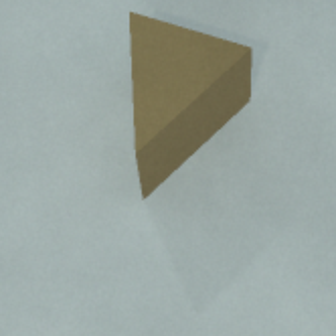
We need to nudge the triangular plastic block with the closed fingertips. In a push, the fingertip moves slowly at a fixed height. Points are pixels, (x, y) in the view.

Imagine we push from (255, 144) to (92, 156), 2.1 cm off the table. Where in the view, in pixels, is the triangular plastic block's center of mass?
(174, 96)

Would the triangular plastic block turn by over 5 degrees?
Yes.
